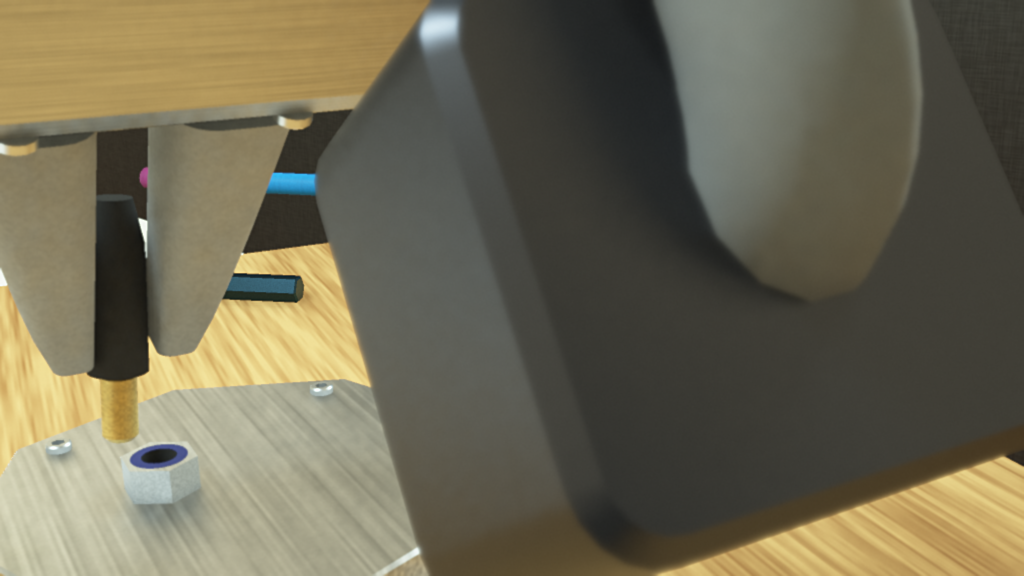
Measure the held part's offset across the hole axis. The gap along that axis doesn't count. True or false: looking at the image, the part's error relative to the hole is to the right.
False
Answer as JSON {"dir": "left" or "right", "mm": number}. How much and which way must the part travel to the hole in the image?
{"dir": "right", "mm": 5.4}
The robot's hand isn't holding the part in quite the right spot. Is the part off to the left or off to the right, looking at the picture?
It's off to the left.
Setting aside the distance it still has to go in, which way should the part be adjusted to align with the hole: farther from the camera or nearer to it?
Farther
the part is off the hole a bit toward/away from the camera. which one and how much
toward, 8.2 mm
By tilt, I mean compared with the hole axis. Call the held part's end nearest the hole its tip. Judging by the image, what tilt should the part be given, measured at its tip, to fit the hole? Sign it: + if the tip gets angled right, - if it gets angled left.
5°
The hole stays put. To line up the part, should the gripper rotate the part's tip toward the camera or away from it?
Rotate the tip 3° away from the camera.
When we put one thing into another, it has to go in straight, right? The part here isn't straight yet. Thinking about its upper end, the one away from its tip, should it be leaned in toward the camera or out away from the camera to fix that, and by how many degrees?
In toward the camera, 3 degrees.
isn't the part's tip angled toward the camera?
yes
